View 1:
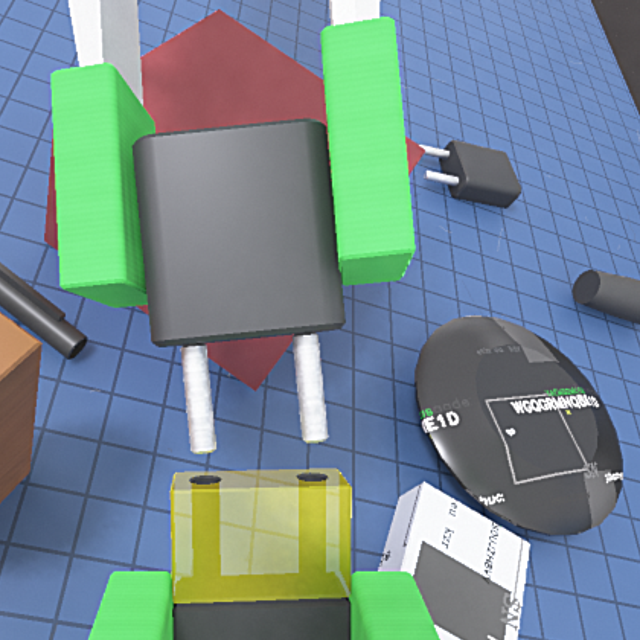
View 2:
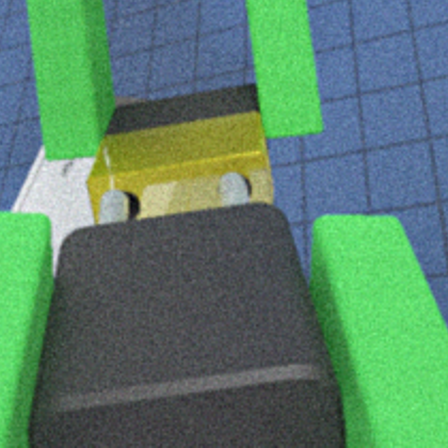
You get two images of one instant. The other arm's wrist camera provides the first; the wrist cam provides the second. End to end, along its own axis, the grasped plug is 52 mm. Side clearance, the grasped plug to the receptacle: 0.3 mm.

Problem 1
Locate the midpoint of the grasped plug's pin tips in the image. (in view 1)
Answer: (259, 446)
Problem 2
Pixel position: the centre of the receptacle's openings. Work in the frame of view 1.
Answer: (259, 478)
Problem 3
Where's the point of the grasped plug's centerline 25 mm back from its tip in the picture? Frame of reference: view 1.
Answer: (245, 299)
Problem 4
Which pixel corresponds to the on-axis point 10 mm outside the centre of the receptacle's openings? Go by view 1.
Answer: (258, 422)
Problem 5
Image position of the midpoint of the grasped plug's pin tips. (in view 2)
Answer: (173, 192)
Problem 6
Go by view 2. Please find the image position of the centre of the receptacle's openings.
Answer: (179, 198)
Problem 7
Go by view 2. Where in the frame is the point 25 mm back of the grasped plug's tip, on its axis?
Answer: (178, 286)
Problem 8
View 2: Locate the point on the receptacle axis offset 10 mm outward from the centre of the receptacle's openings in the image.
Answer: (175, 226)
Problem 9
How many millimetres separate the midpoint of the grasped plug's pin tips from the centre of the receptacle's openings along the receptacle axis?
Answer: 6.7 mm
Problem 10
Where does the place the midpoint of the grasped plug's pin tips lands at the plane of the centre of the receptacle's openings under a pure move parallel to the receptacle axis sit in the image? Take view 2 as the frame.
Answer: (175, 175)
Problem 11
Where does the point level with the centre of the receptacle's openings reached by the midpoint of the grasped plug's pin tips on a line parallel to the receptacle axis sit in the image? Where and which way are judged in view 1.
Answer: (259, 485)
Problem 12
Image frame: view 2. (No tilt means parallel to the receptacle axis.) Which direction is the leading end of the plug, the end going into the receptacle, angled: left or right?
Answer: left
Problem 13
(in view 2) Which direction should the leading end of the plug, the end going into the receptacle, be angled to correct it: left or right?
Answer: right
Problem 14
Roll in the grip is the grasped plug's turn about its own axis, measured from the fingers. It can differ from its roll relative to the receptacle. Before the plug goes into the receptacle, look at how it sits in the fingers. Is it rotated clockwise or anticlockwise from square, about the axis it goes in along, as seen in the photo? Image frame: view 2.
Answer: It's rotated anticlockwise from square.
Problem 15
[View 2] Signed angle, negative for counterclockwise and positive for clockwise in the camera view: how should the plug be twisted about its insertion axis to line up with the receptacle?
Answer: -3°
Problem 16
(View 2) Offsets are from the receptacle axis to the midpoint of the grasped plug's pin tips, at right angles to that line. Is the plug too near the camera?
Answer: Yes
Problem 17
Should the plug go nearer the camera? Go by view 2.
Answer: No
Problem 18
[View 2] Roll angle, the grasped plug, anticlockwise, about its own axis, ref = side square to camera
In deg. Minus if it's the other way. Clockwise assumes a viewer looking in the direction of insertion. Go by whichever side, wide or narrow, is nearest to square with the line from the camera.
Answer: 5
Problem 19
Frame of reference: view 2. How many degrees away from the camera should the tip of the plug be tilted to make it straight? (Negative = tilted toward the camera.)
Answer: 3°
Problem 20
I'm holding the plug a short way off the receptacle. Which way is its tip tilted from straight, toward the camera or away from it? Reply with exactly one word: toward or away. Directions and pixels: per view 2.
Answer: toward
